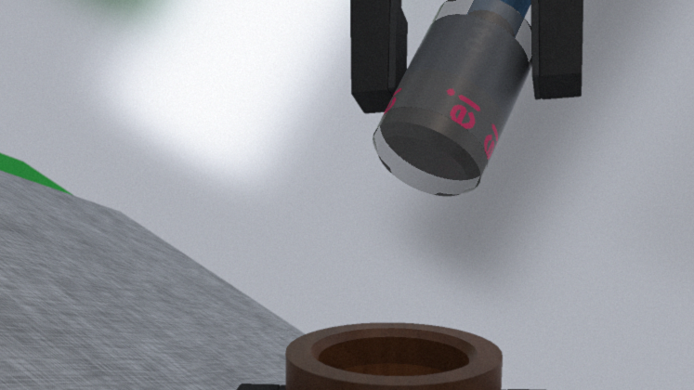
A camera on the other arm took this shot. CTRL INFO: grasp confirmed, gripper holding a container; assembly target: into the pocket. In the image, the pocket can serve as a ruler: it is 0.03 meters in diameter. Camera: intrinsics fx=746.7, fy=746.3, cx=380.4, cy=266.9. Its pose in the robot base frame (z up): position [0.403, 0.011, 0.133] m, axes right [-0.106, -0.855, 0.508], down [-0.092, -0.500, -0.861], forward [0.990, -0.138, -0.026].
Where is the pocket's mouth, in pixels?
(393,349)

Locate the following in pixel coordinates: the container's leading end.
(422,167)

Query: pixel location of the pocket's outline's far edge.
(395,329)

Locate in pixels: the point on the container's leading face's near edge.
(434,146)

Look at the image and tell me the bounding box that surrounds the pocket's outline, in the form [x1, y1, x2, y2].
[318, 329, 469, 373]

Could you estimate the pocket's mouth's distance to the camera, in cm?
15.0 cm

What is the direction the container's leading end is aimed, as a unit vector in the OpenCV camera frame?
[-0.41, 0.85, -0.34]

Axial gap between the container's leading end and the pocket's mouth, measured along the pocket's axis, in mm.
35.3 mm

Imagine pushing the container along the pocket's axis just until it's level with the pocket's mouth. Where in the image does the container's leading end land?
(418,329)

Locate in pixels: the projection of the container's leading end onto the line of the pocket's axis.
(396,171)

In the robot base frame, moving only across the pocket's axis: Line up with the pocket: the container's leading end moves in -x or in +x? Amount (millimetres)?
-x, 14.9 mm

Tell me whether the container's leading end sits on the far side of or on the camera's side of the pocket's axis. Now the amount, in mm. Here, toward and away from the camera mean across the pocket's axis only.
far side, 15.9 mm

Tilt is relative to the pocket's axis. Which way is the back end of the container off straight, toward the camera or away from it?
Away from the camera, by 33°.

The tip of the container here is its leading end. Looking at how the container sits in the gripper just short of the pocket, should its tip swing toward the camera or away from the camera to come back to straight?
Its tip should swing 33° away from the camera.

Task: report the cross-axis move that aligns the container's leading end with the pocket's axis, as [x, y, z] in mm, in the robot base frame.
[-14.9, 5.6, -4.8]

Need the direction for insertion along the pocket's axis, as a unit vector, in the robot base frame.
[0.09, -0.51, -0.86]

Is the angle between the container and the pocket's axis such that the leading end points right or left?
left

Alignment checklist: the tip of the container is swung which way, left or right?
left

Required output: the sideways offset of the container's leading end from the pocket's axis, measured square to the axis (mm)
16.7 mm
